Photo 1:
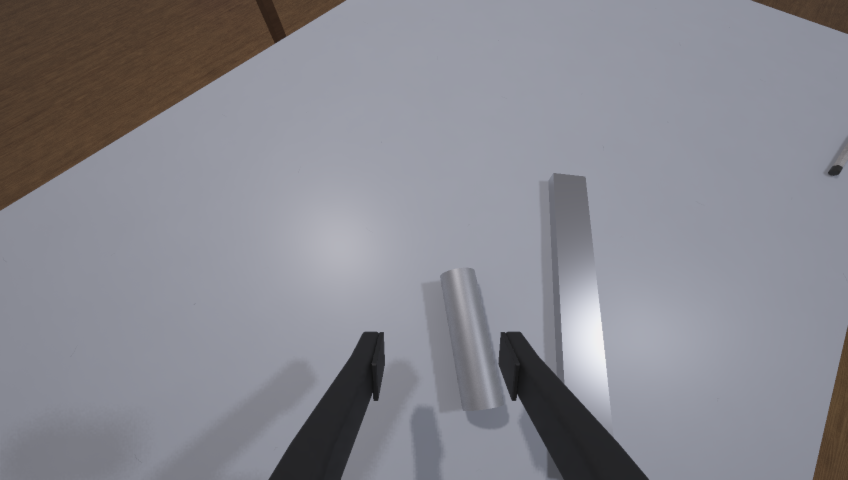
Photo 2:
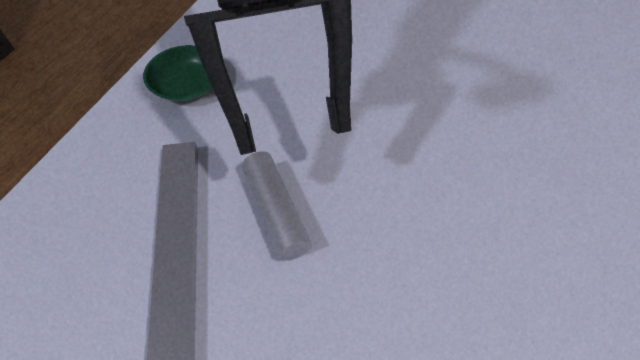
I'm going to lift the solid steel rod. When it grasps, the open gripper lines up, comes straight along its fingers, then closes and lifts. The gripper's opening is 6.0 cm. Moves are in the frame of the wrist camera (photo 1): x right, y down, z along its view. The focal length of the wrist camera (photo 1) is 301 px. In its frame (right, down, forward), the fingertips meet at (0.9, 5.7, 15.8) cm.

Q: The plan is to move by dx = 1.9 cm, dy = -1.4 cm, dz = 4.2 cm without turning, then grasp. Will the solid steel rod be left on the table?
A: Yes.
